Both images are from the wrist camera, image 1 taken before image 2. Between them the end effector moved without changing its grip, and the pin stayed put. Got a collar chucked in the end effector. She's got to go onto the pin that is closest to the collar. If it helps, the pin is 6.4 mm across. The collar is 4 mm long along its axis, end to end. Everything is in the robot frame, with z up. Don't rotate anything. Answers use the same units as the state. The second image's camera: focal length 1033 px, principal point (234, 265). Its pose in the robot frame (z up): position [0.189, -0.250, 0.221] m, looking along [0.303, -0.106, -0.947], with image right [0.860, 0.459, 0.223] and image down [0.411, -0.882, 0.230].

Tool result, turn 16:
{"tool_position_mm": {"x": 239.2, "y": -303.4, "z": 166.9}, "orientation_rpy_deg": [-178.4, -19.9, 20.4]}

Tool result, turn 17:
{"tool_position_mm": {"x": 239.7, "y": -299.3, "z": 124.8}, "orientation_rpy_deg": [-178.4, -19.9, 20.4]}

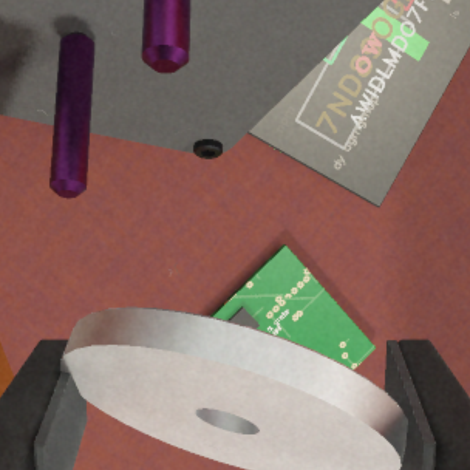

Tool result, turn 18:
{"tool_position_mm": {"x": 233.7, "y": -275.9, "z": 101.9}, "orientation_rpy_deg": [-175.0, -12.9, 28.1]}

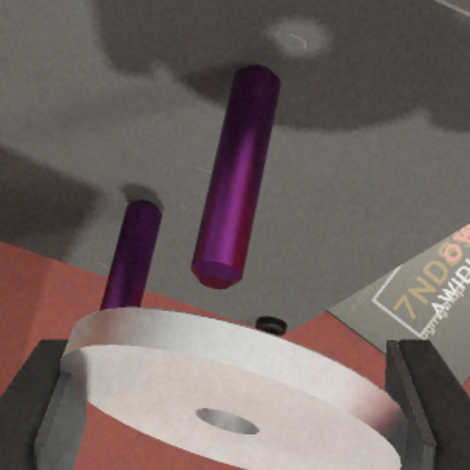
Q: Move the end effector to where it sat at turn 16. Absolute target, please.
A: {"x": 239.2, "y": -303.4, "z": 166.9}

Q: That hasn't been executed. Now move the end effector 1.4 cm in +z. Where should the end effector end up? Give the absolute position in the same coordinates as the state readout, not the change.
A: {"x": 233.7, "y": -275.9, "z": 115.9}
